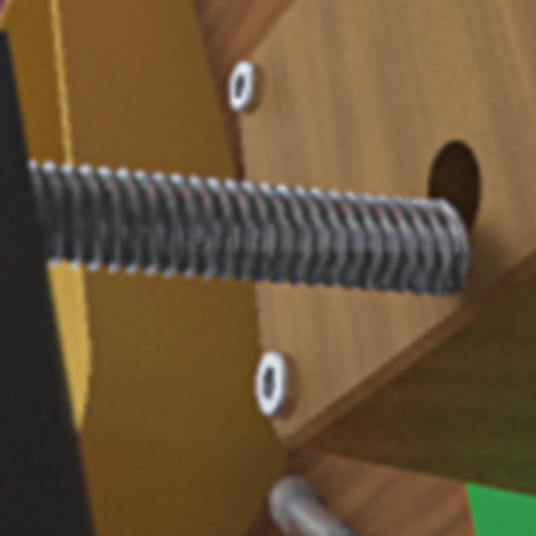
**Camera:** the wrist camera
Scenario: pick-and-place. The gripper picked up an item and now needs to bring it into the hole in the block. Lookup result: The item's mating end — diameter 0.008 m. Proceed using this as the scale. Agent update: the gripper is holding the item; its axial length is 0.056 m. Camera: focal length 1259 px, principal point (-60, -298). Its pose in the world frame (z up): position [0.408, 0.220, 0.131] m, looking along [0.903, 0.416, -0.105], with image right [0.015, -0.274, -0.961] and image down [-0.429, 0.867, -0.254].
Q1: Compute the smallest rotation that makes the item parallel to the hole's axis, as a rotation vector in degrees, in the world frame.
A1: [2, 7, 0]

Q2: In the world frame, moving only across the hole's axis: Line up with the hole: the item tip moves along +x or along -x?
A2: +x

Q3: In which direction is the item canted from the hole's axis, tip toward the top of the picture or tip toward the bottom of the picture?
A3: Up

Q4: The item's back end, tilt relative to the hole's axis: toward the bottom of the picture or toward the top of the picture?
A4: Down

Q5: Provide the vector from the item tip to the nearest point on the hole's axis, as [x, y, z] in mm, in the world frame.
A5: [3.8, -3.3, 0.0]

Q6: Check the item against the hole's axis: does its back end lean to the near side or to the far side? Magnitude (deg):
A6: Near side, 4 degrees

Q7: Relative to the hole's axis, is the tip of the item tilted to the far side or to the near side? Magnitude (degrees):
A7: Far side, 4 degrees

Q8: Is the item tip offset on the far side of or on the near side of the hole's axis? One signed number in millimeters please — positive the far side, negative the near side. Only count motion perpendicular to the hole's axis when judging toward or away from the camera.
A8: -1

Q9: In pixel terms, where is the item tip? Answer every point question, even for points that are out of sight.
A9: (445, 249)

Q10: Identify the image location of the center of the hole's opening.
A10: (453, 190)

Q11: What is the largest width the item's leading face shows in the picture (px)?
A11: 95 px

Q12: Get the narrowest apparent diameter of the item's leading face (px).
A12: 52 px

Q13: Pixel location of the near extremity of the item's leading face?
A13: (473, 256)

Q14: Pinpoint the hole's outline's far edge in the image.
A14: (427, 185)

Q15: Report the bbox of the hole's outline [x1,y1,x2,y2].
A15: [426, 139, 481, 242]

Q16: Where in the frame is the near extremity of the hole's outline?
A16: (481, 195)

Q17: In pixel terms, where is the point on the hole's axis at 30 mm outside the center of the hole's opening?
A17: (138, 116)

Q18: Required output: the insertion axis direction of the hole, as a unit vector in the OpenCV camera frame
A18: [0.96, 0.25, 0.10]

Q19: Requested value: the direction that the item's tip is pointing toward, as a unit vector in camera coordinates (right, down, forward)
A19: [0.96, 0.17, 0.21]

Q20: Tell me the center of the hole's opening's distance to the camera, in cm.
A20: 13.0 cm

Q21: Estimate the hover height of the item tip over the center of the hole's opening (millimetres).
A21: 1 mm

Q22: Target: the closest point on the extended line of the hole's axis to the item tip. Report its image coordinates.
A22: (446, 188)

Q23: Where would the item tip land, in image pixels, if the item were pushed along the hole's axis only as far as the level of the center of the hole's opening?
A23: (451, 250)
